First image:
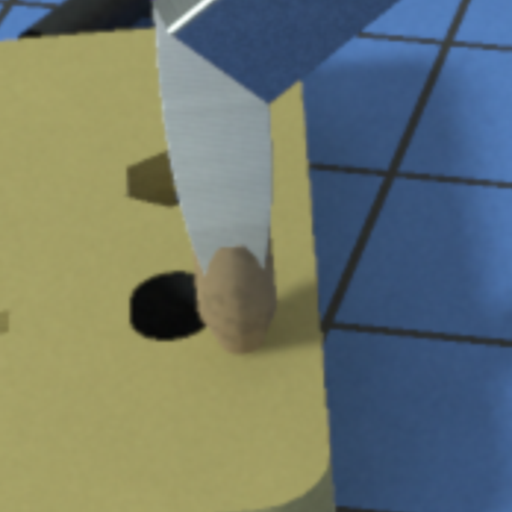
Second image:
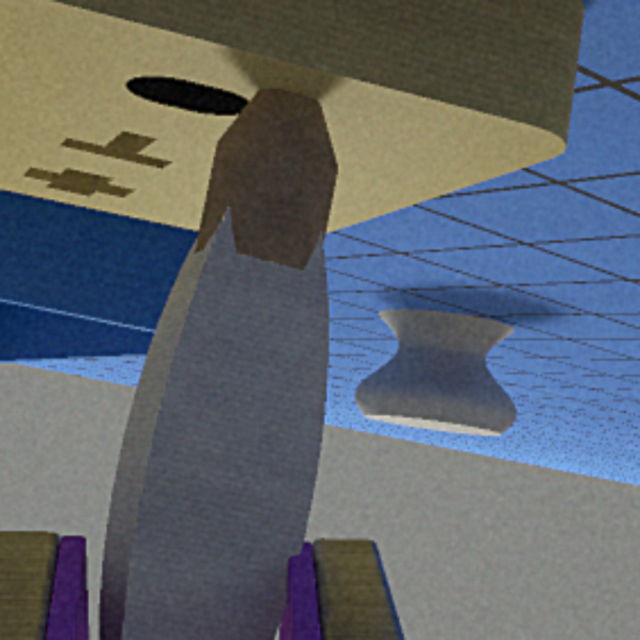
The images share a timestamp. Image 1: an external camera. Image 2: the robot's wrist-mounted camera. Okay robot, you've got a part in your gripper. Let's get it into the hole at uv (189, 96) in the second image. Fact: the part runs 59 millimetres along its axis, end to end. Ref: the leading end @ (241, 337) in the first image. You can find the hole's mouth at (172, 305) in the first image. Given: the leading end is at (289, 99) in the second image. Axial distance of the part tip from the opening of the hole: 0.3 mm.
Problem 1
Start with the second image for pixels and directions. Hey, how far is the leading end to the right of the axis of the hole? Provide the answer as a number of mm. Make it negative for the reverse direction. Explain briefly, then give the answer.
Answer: Leading end at (289, 99), hole at (189, 96)
Gap along the axis ≈ 0.3 mm
Pushed straight in, it lands at (289, 95)
Its miss has a component of 99.2 px right
Scale that way ≈ 14.77 px/mm
Offset = 99.2 / 14.77 = 6.7 mm
=> 6.7
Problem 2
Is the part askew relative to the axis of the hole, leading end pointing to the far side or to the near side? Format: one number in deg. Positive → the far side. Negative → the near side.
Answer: 1
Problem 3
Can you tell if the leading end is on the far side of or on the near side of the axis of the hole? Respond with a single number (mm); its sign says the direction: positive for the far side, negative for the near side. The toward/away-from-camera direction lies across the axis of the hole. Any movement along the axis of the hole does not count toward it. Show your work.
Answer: The second image: leading end at (289, 99), hole at (189, 96)
The first image: leading end at (241, 337), hole at (172, 305)
Let g be the gap along the axis, d the offset away from the second image's camera, and s the offset to the right in the second image
s ≈ 6.7 mm
In the second image it looks -0.8 mm out along the axis: 0.96 g + 0.29 d - 0.01 s = -0.8
In the first image it looks 5.0 mm across the axis (right is positive): -0.97 d + 0.23 s = 5.0
Solving: g = 0.3 mm, d = -3.6 mm
=> -3.6
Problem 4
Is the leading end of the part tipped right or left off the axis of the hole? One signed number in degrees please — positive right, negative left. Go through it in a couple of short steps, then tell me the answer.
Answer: Leading end at (289, 99)
30 mm back along its center line: (199, 546)
If it were straight, that would be at (222, 550)
The difference has a component of 23.3 px left
At about 15.51 px/mm, that's 23.3 / 15.51 = 1.5 mm
Its back end leans asin(1.5 / 30) = 3° that way, so its leading end points right
=> 3
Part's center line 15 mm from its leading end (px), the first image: (225, 179)
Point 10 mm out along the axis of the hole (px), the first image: (159, 206)
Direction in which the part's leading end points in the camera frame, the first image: [-0.03, 0.86, 0.51]
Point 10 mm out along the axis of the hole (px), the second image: (167, 238)
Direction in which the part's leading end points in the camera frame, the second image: [0.20, -0.98, 0.09]
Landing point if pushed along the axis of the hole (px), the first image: (242, 340)
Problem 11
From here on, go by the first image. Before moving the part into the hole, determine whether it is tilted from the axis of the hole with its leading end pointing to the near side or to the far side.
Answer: Near side
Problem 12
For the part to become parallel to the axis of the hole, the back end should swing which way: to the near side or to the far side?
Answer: Near side
